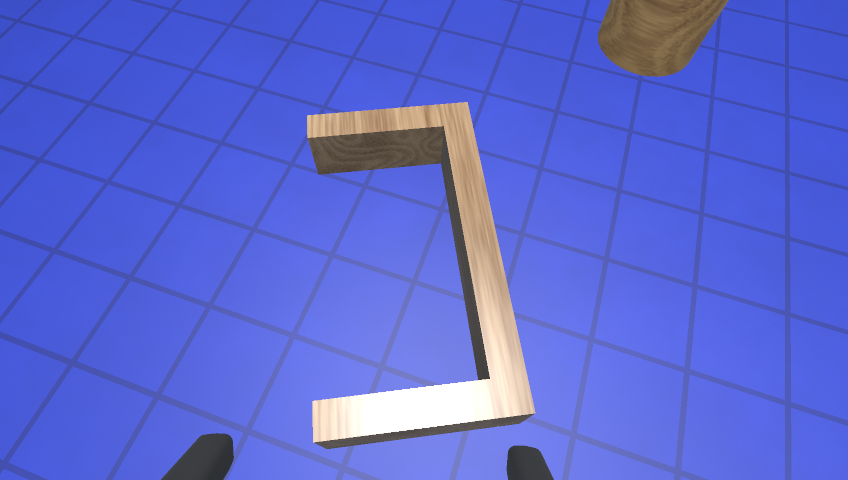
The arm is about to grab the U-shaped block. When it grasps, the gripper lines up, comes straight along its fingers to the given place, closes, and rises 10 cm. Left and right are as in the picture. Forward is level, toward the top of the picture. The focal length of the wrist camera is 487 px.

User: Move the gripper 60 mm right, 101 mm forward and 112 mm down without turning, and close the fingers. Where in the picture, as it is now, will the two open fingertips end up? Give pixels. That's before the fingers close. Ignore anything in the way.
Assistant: (456, 254) and (570, 259)

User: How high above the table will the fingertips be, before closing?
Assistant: 14 mm

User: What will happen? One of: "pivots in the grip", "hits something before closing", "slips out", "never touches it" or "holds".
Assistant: holds
